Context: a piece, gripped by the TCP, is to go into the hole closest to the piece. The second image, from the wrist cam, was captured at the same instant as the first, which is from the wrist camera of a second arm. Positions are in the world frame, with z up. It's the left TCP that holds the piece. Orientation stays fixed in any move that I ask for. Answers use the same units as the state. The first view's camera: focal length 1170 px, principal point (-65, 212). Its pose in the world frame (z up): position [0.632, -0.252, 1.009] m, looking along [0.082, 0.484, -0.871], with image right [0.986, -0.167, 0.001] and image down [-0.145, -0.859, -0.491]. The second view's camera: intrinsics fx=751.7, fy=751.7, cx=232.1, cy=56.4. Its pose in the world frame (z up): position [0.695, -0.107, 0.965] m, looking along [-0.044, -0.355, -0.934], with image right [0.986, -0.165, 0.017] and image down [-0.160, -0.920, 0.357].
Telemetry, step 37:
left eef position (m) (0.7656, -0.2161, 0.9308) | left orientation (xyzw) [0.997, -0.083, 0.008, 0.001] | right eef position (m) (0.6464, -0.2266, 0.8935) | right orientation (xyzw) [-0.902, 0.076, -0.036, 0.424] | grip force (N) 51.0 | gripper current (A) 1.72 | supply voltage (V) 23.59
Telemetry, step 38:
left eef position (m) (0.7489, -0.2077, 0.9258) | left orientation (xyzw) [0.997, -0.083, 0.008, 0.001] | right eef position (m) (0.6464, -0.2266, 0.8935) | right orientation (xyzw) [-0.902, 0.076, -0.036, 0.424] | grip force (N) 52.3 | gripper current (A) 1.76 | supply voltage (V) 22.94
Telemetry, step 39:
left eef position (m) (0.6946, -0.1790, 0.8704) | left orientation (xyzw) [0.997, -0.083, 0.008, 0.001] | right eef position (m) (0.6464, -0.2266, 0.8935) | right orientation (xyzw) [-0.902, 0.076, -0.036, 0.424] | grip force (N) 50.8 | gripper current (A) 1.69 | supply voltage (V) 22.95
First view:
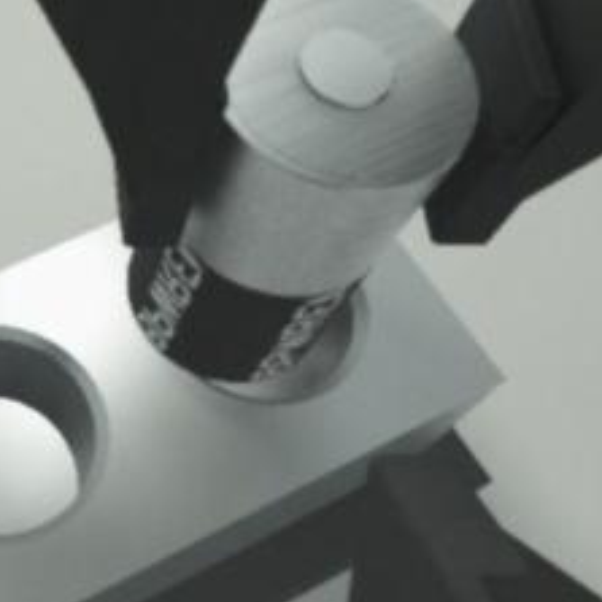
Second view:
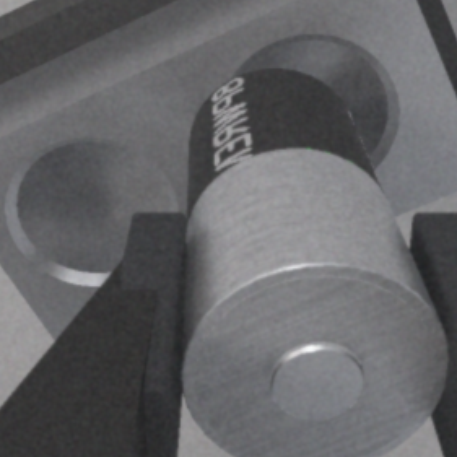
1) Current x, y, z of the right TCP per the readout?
(0.6464, -0.2266, 0.8935)

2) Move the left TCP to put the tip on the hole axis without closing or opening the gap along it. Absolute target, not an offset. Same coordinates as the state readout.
(0.7030, -0.1788, 0.8704)

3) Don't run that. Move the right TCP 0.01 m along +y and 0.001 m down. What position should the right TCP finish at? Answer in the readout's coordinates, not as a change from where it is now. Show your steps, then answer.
Now at (0.6464, -0.2266, 0.8935)
Move by (0.0000, 0.0100, -0.0010)
x: 0.6464 + 0.0000 = 0.6464
y: -0.2266 + 0.0100 = -0.2166
z: 0.8935 - 0.0010 = 0.8925
Answer: (0.6464, -0.2166, 0.8925)

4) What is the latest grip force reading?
50.8 N
